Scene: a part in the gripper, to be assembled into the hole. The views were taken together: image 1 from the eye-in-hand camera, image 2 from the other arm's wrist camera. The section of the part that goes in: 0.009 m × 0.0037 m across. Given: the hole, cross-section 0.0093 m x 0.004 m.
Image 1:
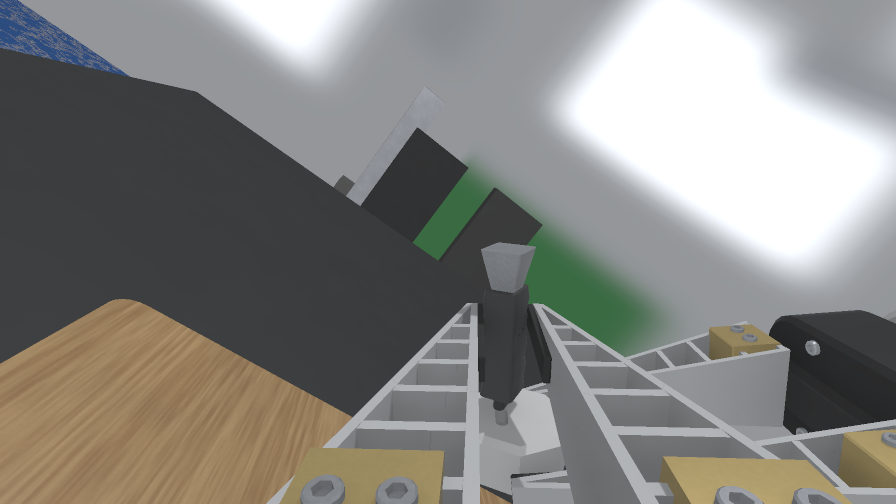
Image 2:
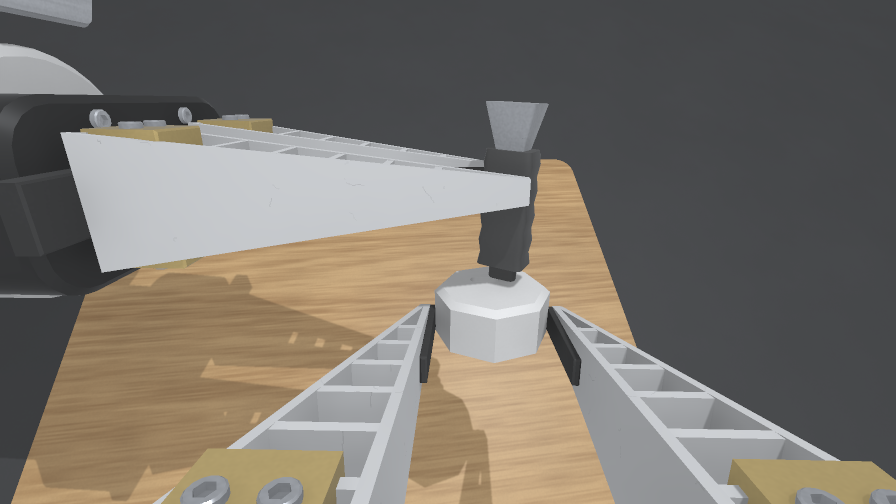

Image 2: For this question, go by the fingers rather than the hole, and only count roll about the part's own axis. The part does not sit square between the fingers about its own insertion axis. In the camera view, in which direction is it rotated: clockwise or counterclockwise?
Clockwise

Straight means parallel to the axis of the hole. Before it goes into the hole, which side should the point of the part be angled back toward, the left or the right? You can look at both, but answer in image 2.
It should be angled back toward the right.

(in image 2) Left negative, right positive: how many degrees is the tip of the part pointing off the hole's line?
-2°

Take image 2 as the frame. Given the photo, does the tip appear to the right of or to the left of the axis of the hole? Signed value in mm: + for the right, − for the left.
6

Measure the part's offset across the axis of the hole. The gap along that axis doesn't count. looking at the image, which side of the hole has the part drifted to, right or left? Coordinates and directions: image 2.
right

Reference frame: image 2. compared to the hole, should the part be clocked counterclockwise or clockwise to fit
counterclockwise
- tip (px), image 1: (501, 404)
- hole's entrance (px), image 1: (501, 416)
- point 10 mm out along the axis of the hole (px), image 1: (502, 388)
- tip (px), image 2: (501, 277)
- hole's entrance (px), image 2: (484, 279)
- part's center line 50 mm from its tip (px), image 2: (516, 113)
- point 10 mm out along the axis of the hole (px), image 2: (485, 250)
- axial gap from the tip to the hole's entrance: 1 mm
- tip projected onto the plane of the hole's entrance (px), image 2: (501, 280)
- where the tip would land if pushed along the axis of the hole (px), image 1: (501, 406)

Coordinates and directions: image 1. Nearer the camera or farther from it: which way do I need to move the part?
Nearer the camera.

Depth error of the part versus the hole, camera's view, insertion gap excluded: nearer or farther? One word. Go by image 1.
farther

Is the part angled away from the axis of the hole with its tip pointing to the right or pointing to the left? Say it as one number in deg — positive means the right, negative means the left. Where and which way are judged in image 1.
0
